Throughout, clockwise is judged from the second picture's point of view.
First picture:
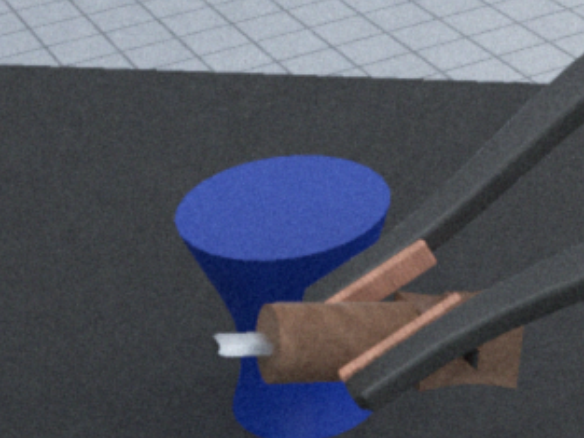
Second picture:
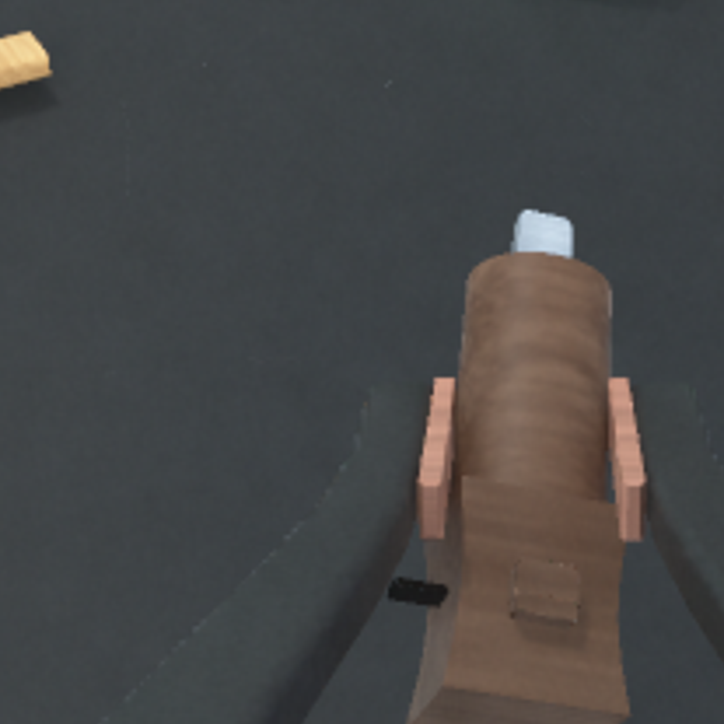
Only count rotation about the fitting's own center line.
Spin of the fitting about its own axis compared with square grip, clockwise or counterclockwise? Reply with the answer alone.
Clockwise

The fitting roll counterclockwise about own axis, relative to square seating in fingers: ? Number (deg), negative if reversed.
-18
